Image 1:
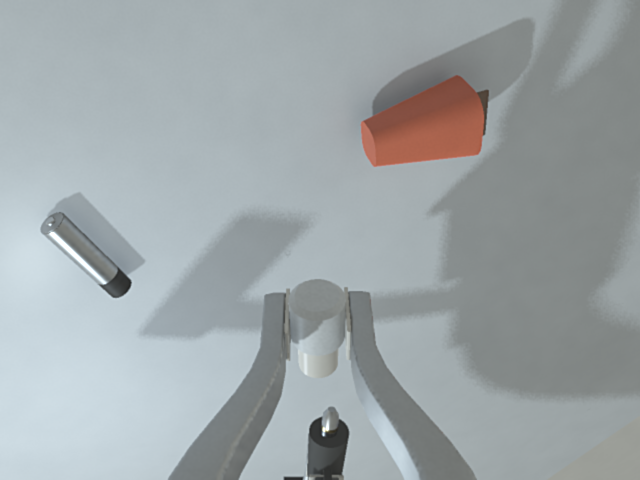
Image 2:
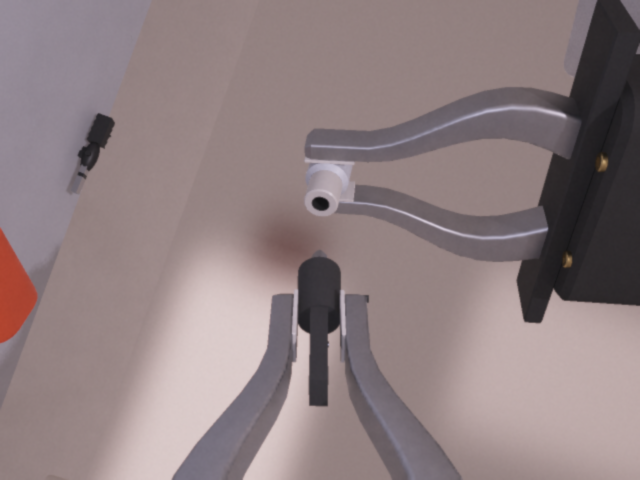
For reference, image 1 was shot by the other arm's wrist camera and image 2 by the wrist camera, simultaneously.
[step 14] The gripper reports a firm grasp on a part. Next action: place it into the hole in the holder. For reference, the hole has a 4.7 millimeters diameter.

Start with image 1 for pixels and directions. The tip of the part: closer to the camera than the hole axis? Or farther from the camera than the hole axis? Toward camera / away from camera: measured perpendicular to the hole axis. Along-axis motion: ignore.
Closer

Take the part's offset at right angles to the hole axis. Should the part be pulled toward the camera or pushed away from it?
pushed

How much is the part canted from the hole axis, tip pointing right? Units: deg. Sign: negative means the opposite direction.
4.7

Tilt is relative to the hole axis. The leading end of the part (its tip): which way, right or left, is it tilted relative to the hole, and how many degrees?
Right, 4.7°

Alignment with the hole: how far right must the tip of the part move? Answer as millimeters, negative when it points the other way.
-3.2

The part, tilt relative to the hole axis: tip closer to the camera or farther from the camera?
Farther

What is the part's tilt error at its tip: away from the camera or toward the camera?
The tip is off by 9.6° away from the camera.

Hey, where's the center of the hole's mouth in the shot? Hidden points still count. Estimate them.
(318, 362)

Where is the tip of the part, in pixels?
(331, 409)

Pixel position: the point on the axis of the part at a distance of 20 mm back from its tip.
(325, 460)

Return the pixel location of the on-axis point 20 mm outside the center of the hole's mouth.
(319, 409)

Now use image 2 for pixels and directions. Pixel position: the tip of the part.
(319, 252)

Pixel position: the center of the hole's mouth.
(320, 203)

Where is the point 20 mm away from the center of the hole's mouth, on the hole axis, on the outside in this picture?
(307, 252)

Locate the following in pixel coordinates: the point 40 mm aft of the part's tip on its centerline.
(318, 370)

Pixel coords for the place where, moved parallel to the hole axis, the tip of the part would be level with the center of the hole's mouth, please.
(329, 213)

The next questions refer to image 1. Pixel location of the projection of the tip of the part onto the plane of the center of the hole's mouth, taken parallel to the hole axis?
(331, 370)

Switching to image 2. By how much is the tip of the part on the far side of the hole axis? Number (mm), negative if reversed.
2.6

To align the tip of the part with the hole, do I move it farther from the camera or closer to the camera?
Closer
